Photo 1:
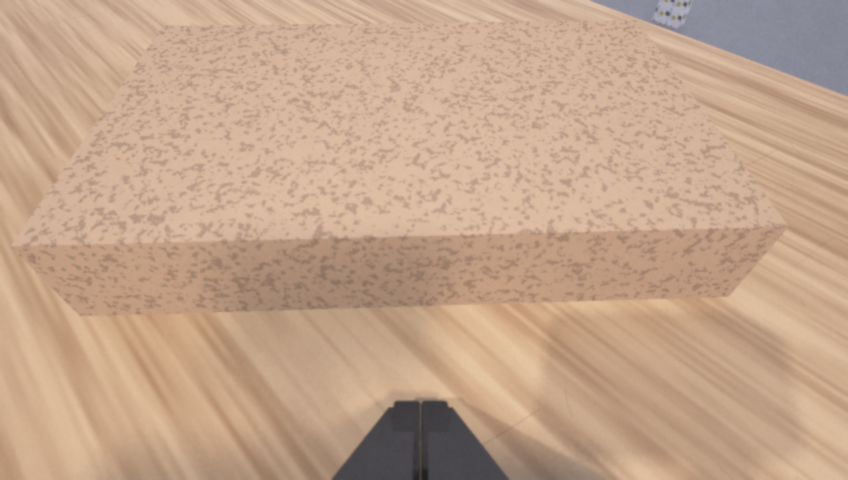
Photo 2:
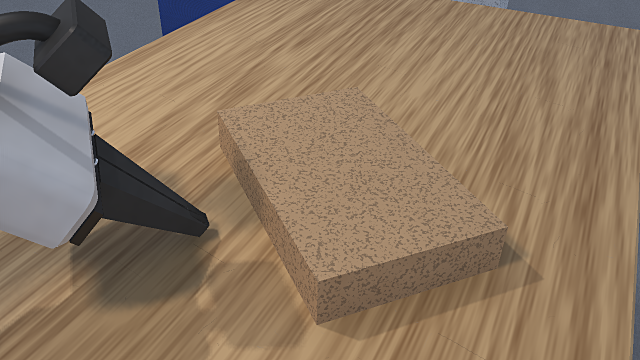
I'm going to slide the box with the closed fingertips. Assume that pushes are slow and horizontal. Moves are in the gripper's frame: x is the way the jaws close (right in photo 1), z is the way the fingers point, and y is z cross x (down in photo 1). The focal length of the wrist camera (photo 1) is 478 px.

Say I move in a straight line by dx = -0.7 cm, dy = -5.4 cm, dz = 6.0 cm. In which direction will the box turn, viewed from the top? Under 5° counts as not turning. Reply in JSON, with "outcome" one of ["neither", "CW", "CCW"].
{"outcome": "neither"}

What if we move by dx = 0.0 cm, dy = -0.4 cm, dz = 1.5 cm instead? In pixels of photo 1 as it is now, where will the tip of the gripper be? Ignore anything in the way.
[420, 382]

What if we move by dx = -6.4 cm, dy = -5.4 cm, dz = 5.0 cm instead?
[240, 204]

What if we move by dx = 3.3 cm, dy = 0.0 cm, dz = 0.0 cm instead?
[545, 422]
